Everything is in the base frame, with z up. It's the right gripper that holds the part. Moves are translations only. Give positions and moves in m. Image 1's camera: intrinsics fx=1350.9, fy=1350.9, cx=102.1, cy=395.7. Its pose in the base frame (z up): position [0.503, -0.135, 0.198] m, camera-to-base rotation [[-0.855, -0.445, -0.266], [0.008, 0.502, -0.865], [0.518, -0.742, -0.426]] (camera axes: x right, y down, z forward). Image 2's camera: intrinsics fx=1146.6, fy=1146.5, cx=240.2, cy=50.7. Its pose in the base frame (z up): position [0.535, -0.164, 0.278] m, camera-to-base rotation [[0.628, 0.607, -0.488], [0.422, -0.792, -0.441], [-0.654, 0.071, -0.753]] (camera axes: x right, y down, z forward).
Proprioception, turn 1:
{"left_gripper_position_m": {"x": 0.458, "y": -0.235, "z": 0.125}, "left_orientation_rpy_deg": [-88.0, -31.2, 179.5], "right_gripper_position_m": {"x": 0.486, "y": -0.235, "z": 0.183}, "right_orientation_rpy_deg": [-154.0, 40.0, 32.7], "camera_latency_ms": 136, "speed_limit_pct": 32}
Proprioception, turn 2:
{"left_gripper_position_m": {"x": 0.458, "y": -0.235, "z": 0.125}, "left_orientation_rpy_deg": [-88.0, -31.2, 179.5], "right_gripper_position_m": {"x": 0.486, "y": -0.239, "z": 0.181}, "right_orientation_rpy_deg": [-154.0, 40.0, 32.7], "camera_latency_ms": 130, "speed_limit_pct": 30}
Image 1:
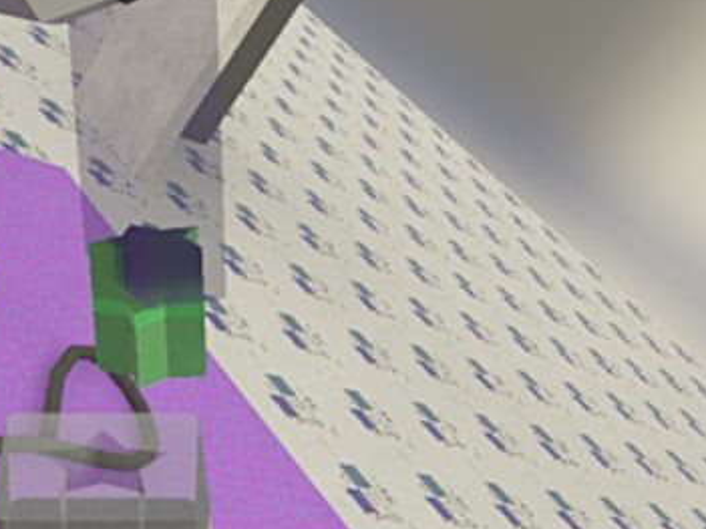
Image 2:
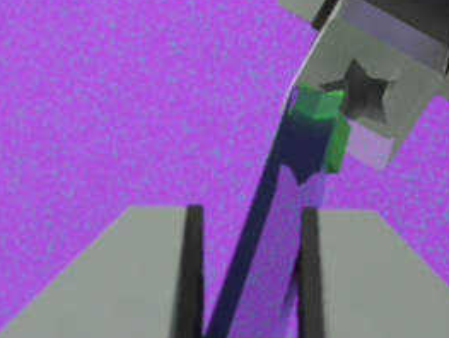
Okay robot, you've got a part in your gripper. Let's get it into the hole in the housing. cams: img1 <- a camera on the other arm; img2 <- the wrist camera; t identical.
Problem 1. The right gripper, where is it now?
{"x": 0.486, "y": -0.239, "z": 0.181}
